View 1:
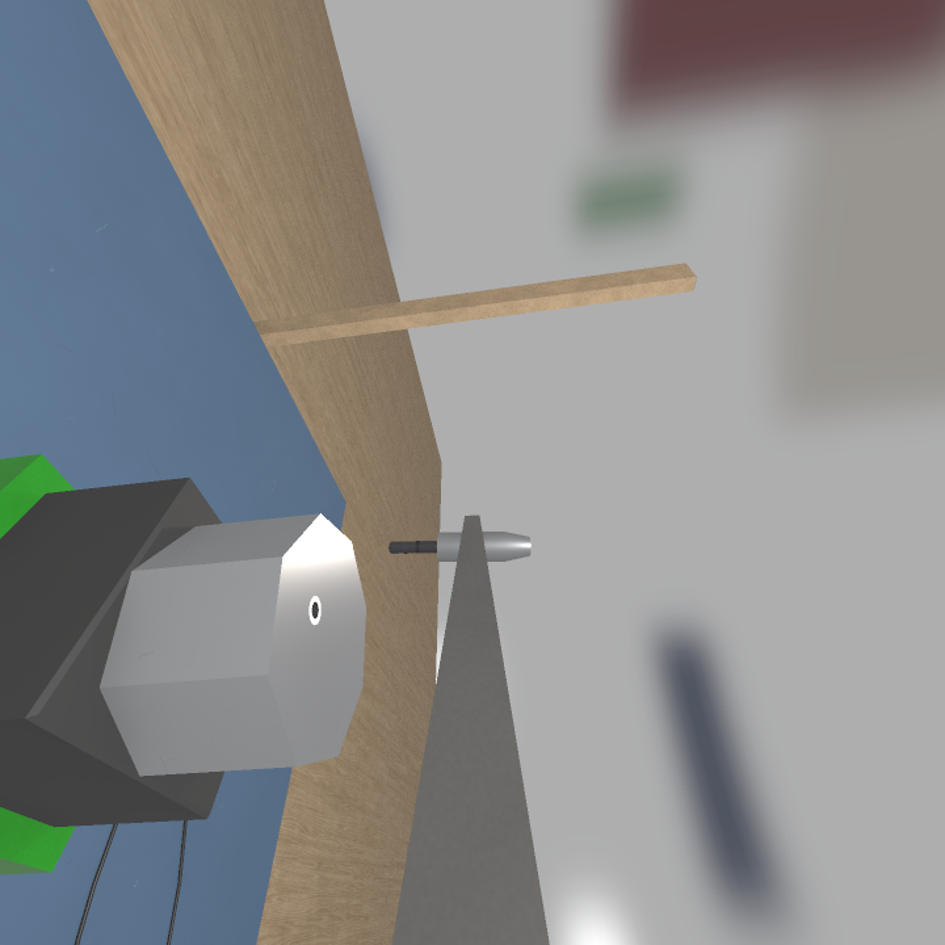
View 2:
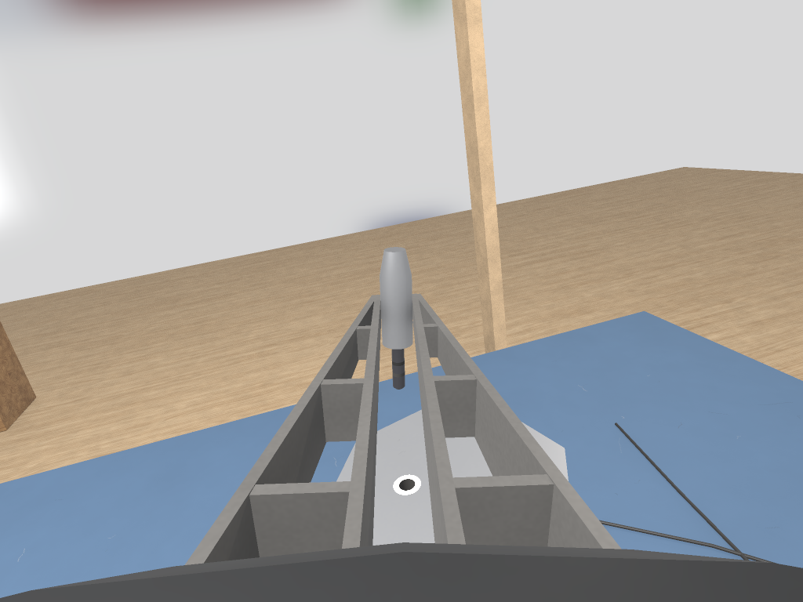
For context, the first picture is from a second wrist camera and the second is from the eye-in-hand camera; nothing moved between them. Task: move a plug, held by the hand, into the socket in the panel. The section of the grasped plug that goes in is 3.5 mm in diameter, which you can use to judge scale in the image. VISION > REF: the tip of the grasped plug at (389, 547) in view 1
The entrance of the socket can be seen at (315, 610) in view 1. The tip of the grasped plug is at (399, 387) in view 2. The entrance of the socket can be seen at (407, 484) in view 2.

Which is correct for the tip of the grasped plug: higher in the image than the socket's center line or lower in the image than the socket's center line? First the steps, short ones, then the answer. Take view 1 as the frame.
Tip at (389, 547), socket at (315, 610)
Gap along the axis ≈ 15.5 mm
Pushed straight in, it lands at (337, 552)
Its miss has a component of 55.4 px up in the image
Scale that way ≈ 3.78 px/mm
Offset = 55.4 / 3.78 = 14.7 mm
Answer: Higher

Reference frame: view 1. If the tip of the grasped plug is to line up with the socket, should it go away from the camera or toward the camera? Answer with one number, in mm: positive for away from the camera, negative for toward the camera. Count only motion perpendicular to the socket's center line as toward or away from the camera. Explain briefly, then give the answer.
View 1: tip at (389, 547), socket at (315, 610)
View 2: tip at (399, 387), socket at (407, 484)
Let g be the gap along the axis, d the offset away from view 1's camera, and s the offset downward in view 1
s ≈ -14.6 mm
In view 1 it looks 20.2 mm out along the axis: 0.92 g + 0.4 d + 0.03 s = 20.2
In view 2 it looks 2.6 mm across the axis (right is positive): 0.76 d + 0.65 s = 2.6
Solving: g = 15.5 mm, d = 15.9 mm
Answer: -15.9

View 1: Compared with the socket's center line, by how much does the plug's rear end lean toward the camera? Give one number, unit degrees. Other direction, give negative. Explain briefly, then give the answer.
If it were straight, the plug would be seen about 75° from end-on
It's seen about 80° from end-on
Its rear end leans 80 - 75 = 5° away from the camera, so its tip points toward the camera
Answer: -5
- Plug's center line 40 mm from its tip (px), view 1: (528, 546)
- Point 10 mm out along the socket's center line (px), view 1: (354, 606)
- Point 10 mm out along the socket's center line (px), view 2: (401, 452)
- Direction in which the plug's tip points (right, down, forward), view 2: [0.03, 0.94, 0.34]
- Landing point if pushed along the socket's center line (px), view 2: (406, 432)
